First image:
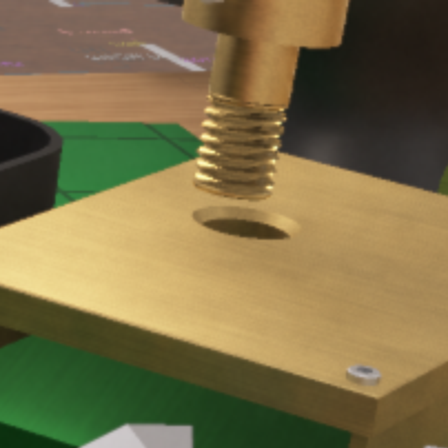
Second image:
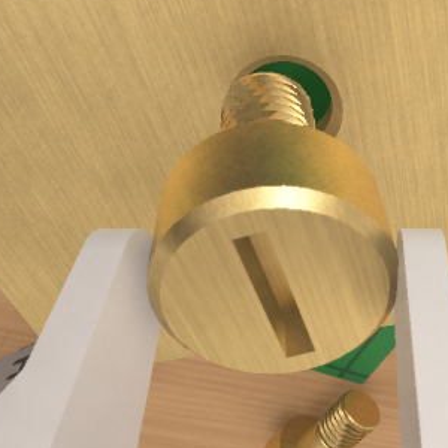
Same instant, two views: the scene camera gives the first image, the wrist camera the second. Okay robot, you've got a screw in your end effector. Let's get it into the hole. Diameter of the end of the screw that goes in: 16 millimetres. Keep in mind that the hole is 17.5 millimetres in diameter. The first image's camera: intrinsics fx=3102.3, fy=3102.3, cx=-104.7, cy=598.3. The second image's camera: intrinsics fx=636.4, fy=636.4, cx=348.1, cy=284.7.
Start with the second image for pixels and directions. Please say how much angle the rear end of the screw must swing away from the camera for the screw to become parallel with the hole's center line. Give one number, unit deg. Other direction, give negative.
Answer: +1.8

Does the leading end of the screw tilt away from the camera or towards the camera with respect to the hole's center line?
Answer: away

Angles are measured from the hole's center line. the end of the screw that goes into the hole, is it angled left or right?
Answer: left

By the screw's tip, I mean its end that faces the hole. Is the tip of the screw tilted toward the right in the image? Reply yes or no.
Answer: no

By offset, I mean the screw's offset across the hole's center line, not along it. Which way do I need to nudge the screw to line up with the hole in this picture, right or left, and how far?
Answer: Right, 3.1 mm

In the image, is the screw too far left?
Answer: Yes

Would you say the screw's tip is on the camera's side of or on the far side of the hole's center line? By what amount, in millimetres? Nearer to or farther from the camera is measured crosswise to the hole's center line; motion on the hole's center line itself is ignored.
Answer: camera's side, 2.5 mm
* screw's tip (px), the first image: (231, 190)
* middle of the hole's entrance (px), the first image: (247, 222)
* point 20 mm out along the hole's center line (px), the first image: (263, 121)
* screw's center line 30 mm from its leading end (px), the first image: (259, 35)
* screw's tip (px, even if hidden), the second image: (267, 113)
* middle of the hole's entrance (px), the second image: (284, 111)
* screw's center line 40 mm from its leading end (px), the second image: (275, 264)
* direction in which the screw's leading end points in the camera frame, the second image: [-0.12, -0.68, 0.73]
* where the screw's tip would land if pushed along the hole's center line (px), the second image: (268, 97)
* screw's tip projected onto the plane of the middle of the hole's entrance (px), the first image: (226, 220)

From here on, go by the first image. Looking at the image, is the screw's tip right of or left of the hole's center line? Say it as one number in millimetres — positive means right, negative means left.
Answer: -4.0

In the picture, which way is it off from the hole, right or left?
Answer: left

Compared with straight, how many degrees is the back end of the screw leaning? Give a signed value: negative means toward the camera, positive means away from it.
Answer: +4.2°

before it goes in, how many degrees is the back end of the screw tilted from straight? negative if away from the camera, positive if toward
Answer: -4.2°
